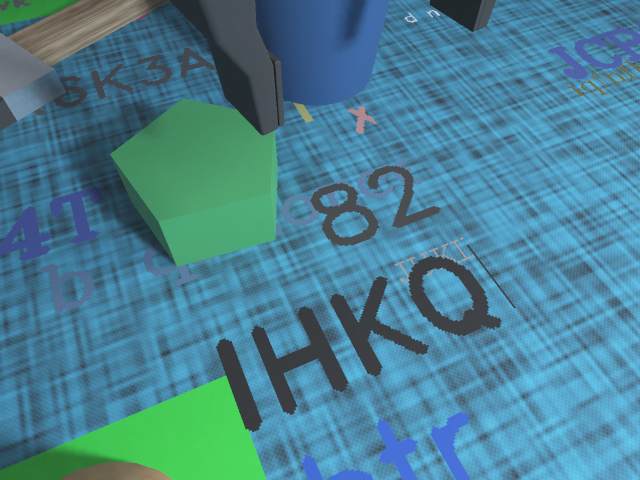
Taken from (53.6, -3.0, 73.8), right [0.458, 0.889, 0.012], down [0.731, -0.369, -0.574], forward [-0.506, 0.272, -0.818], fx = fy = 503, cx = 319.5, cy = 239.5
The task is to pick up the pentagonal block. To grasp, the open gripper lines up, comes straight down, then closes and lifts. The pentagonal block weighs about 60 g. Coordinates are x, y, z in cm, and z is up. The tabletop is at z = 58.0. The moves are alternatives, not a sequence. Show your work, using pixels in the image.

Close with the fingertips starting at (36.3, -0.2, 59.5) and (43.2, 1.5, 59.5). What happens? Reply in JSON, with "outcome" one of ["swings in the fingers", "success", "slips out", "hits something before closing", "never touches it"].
Open fingertips: (187, 110) and (294, 210)
Their height above the table: 1.5 cm
Way in: clear.
The fingers overlap it by 1.2 cm from their tips.
Width at the pads: 6.0 cm
Once gripped, the pads press on it head-on.
Weight: about 60 g
Center of mass: (206, 179), 1.5 cm horizontally from the middle of where it's gripped
The pads can hold that.
Answer: {"outcome": "success"}

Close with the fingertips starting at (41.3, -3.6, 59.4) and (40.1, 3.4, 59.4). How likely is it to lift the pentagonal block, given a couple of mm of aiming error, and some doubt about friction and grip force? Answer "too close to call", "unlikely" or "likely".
Open fingertips: (141, 227) and (304, 143)
Their height above the table: 1.4 cm
Way in: clear.
The fingers overlap it by 1.4 cm from their tips.
Width at the pads: 5.7 cm
Once gripped, the pads press on it head-on.
Weight: about 60 g
Center of mass: (206, 179), 0.6 cm horizontally from the middle of where it's gripped
The pads can hold that.
Answer: likely

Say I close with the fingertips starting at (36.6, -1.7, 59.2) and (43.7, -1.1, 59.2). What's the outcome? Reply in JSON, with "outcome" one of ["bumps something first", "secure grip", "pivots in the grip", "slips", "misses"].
Open fingertips: (156, 131) and (232, 252)
Their height above the table: 1.2 cm
Way in: clear.
The fingers overlap it by 1.5 cm from their tips.
Width at the pads: 5.6 cm
Once gripped, the pads press on it about 20° from head-on.
Weight: about 60 g
Center of mass: (206, 179), 0.6 cm horizontally from the middle of where it's gripped
The pads can hold that.
Answer: {"outcome": "secure grip"}

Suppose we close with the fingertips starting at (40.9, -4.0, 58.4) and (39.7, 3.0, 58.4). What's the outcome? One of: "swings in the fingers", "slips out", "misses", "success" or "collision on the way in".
Open fingertips: (135, 237) and (291, 156)
Their height above the table: 0.4 cm
Way in: clear.
The fingers overlap it by 2.3 cm from their tips.
Width at the pads: 5.7 cm
Once gripped, the pads press on it head-on.
Weight: about 60 g
Center of mass: (206, 179), 0.2 cm horizontally from the middle of where it's gripped
The pads can hold that.
Answer: success
